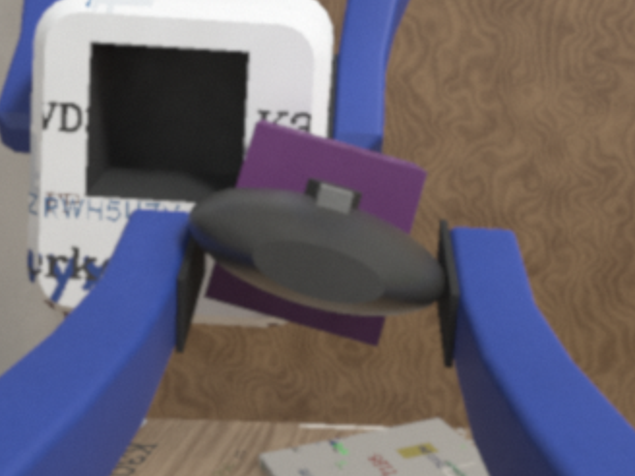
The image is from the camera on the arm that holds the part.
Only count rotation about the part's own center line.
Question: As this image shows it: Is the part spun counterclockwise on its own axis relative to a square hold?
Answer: No
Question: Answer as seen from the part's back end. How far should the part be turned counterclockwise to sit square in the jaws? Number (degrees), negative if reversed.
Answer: 13
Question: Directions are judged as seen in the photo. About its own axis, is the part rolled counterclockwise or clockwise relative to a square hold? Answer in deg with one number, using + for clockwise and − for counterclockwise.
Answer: 13
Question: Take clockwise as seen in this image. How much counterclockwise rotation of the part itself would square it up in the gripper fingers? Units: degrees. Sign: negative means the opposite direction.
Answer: 13
